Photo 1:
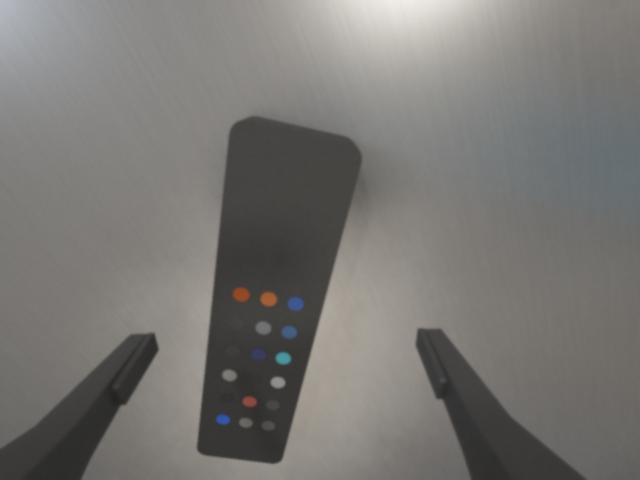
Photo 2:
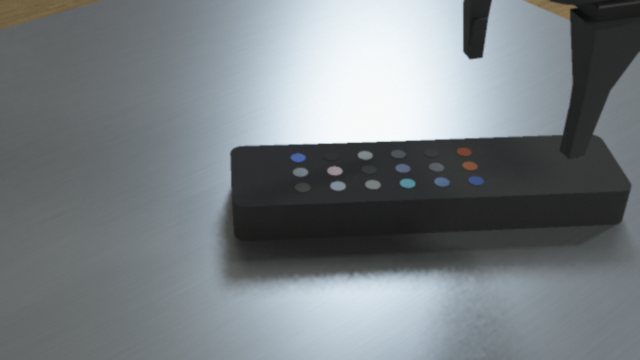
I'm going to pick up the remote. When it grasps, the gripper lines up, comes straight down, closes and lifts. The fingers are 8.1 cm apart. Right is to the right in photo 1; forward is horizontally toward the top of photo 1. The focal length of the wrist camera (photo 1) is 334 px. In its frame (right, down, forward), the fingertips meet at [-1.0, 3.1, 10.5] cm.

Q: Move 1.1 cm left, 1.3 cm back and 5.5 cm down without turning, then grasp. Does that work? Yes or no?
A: Yes

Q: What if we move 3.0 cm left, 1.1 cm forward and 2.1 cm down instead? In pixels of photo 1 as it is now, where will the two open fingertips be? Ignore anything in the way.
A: [92, 275] and [318, 272]

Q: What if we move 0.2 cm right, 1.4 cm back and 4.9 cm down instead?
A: [214, 292] and [388, 290]

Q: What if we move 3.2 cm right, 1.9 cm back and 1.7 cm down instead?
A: [271, 348] and [481, 345]

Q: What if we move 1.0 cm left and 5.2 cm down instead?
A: [183, 262] and [361, 259]

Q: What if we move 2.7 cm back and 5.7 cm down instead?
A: [216, 305] and [378, 302]

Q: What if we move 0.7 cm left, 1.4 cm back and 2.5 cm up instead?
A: [102, 446] and [410, 440]
